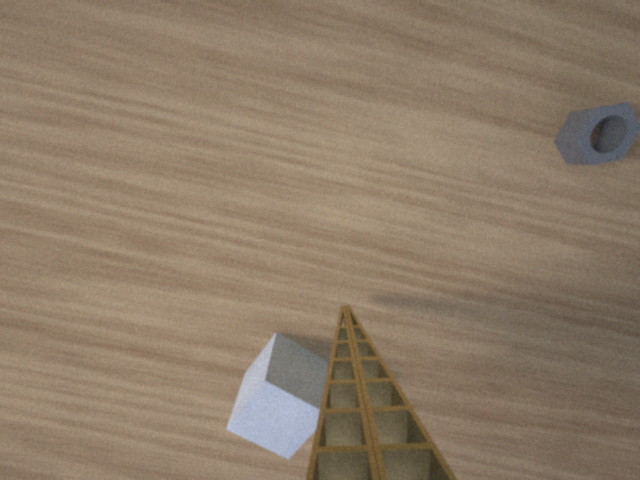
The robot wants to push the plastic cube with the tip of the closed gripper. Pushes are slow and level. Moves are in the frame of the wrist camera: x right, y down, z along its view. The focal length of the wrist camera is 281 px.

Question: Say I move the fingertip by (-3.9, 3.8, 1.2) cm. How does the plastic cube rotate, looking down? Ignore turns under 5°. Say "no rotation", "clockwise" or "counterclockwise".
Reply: counterclockwise
